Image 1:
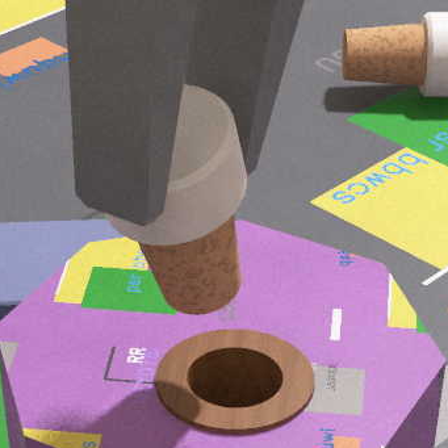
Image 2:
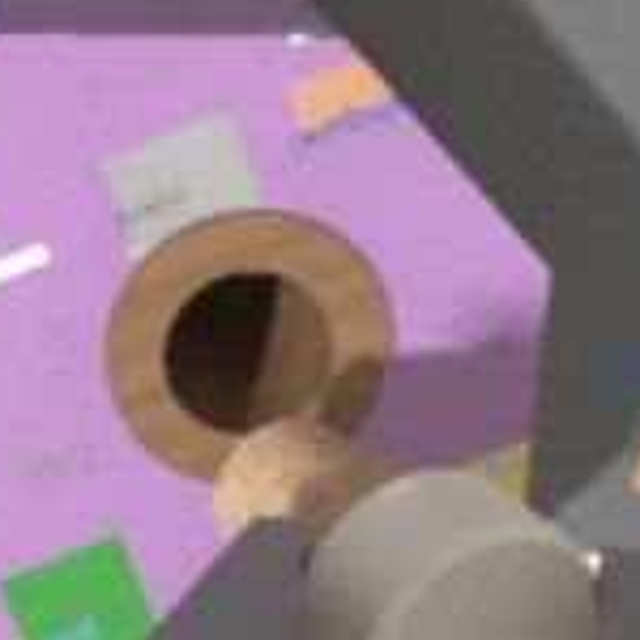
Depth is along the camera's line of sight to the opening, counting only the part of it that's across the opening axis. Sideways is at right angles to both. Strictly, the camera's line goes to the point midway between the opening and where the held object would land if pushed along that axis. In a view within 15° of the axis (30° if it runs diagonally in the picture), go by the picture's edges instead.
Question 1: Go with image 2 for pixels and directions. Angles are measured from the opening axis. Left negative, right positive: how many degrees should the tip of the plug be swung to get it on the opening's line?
15°

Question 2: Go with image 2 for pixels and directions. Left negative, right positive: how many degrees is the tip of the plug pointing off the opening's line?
-15°

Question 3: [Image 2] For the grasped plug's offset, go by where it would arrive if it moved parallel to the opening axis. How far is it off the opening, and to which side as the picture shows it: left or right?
2.8 mm to the left

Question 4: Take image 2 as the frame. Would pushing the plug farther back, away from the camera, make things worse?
Yes

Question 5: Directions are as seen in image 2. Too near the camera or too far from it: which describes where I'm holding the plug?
Too far from it.

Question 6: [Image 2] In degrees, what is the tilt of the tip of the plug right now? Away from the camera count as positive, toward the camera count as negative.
-10°
